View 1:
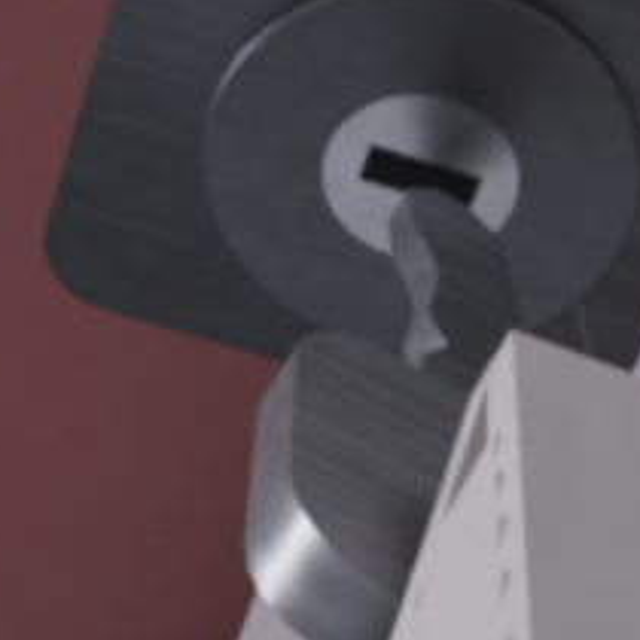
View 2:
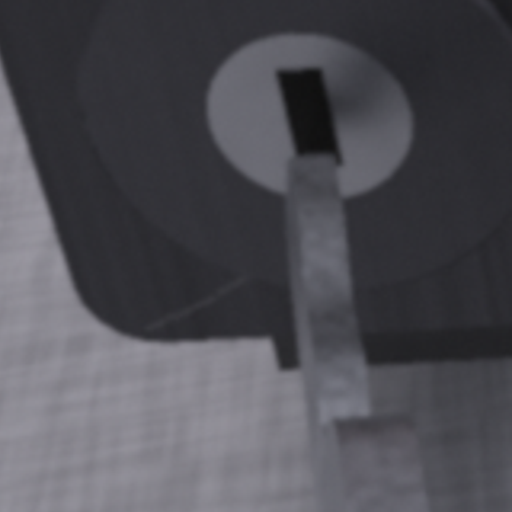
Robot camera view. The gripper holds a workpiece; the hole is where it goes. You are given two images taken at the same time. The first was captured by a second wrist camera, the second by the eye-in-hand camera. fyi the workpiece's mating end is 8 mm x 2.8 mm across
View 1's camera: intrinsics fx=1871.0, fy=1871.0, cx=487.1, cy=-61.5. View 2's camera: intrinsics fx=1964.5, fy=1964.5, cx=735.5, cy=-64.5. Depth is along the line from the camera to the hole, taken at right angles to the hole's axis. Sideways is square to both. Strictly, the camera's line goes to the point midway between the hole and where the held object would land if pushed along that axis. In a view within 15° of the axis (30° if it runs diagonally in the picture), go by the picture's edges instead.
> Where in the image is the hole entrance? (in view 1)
(420, 178)
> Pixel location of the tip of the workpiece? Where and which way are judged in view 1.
(441, 214)
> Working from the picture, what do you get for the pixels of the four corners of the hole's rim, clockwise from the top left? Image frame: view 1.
(370, 142), (483, 178), (469, 213), (357, 178)
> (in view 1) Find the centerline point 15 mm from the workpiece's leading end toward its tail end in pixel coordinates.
(453, 301)
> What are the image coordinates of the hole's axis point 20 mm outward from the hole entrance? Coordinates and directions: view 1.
(398, 359)
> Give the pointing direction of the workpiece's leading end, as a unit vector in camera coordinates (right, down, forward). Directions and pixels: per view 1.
[-0.07, -0.21, 0.97]
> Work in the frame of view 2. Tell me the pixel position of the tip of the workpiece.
(307, 173)
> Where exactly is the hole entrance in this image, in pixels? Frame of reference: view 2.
(310, 118)
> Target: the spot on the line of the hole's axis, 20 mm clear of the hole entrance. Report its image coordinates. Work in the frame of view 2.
(245, 315)
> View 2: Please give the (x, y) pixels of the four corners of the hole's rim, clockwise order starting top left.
(274, 69), (322, 66), (344, 166), (298, 169)
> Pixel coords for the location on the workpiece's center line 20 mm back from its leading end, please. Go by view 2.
(334, 374)
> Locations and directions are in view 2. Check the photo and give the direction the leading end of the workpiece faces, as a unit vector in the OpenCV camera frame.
[-0.26, -0.50, 0.83]
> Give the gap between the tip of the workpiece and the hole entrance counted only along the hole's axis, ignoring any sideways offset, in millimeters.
4
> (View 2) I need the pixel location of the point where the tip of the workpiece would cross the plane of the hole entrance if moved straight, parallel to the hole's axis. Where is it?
(318, 138)
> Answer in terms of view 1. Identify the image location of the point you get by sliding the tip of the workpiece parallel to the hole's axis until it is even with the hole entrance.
(444, 183)
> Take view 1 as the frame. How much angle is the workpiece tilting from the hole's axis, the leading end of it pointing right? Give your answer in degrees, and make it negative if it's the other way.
-5
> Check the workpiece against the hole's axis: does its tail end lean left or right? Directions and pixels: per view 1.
right
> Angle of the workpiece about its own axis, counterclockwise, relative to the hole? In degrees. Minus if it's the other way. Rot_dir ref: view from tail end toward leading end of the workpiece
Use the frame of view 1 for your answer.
-13
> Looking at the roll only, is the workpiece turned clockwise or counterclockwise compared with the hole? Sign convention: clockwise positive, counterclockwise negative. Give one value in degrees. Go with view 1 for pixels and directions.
13
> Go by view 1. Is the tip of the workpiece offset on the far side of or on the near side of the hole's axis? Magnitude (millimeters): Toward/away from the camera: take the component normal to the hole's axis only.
0 mm
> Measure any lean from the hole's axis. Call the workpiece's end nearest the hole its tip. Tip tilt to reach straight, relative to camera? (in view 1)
15° toward the camera.
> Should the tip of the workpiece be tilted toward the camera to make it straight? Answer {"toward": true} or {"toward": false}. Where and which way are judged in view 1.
{"toward": true}
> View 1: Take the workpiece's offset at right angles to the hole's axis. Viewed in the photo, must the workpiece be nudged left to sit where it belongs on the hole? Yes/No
Yes
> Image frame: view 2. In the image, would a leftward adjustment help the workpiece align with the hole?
Yes
